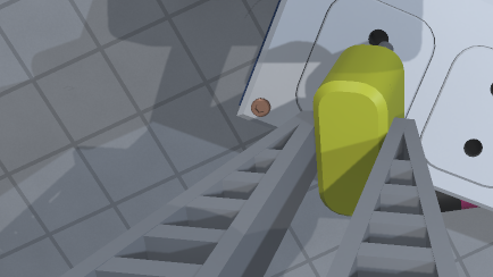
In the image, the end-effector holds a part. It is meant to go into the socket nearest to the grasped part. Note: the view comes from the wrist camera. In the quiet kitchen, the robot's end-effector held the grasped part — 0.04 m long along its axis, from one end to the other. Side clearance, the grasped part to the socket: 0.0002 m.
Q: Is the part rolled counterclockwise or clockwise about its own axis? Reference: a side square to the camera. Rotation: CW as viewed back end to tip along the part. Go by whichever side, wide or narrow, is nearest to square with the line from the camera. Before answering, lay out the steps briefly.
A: Across its tip, its midline runs from [378, 79] to [393, 80]
Square to the camera, that would run from [379, 76] to [393, 83]
So it's rolled about 23° counterclockwise
So: Counterclockwise
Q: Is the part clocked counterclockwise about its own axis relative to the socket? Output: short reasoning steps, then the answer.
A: Across its tip, its midline runs from [378, 79] to [393, 80]
Matched to the socket, that would run from [379, 76] to [393, 82]
So it's rolled about 21° counterclockwise
So: Yes
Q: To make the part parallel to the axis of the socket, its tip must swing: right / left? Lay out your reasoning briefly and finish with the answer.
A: Tip at [386, 79]
30 mm back along its center line: [360, 134]
If it were straight, that would be at [382, 107]
The difference has a component of 22.8 px left
At about 4.3 px/mm, that's 22.8 / 4.3 = 5.3 mm
Its back end leans asin(5.3 / 30) = 10° that way, so its tip points right
So: Left
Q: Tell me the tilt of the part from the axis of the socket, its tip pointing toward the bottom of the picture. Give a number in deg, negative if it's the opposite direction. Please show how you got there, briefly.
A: Tip at [386, 79]
30 mm back along its center line: [360, 134]
If it were straight, that would be at [382, 107]
The difference has a component of 26.9 px toward the bottom of the picture
At about 4.09 px/mm, that's 26.9 / 4.09 = 6.6 mm
Its back end leans asin(6.6 / 30) = 13° that way, so its tip points toward the top of the picture
So: -13
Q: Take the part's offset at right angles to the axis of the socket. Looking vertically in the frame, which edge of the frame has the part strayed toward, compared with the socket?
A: The bottom edge
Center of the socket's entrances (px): [365, 70]
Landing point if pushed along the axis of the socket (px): [386, 77]
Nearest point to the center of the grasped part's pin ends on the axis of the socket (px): [364, 72]
